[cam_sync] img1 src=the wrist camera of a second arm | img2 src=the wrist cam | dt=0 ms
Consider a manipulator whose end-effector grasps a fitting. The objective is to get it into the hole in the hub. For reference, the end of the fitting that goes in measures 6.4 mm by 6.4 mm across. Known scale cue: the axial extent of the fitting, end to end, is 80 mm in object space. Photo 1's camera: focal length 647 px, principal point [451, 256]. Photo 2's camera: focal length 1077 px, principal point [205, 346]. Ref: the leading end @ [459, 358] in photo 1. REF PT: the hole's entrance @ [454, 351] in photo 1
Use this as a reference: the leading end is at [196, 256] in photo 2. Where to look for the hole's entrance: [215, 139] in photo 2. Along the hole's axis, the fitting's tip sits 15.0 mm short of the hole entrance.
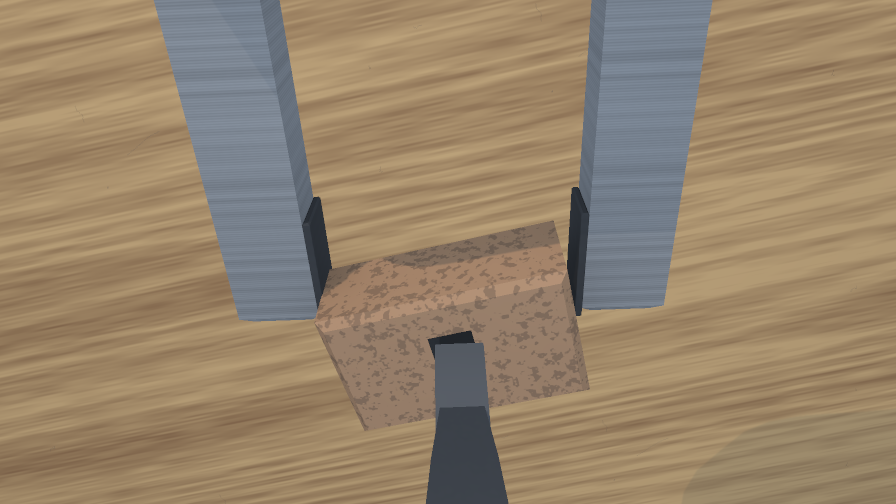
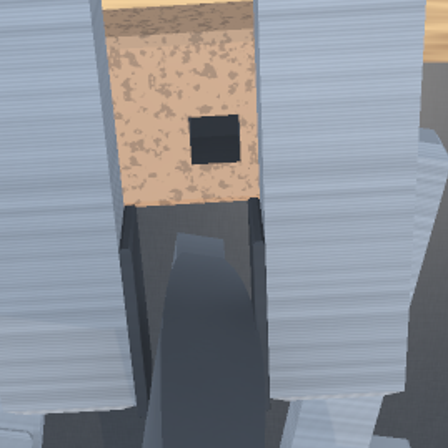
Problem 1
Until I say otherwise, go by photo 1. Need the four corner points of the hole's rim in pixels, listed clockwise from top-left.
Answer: [427, 339], [471, 330], [481, 363], [438, 371]
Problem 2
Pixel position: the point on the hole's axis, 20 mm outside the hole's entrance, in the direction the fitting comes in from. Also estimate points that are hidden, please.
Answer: [455, 447]
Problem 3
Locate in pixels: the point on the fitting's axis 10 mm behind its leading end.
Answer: [462, 421]
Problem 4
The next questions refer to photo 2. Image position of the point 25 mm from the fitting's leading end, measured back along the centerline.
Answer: [197, 328]
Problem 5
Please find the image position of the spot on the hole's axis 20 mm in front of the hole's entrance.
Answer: [217, 195]
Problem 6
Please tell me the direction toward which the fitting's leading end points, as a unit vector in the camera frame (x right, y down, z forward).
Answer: [-0.01, -0.41, 0.91]
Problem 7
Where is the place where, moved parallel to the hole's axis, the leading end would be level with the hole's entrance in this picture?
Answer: [196, 211]
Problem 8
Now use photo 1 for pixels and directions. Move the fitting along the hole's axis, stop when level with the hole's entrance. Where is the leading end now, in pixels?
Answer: [458, 293]
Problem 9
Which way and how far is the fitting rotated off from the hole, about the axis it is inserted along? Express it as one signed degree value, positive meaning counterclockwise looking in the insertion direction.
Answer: -12°
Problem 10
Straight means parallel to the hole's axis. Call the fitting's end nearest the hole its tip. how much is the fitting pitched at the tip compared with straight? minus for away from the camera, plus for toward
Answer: +7°
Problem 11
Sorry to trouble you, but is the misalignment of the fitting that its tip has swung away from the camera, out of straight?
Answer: No
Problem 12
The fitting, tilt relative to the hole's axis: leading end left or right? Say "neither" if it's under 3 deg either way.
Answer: neither
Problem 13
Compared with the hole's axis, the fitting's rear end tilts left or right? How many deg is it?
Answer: 1 deg right
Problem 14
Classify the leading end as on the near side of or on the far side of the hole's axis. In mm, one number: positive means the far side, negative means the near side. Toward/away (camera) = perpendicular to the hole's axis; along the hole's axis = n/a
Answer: -11.6
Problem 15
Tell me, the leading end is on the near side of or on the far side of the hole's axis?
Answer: Near side
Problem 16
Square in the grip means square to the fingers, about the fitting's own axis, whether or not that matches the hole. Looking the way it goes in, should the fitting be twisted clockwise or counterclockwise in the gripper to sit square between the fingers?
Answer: It should be twisted counterclockwise in the gripper.
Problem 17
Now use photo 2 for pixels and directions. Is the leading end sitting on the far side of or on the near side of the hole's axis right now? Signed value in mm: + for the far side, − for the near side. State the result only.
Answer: 11.2
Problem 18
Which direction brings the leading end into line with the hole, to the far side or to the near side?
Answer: Near side
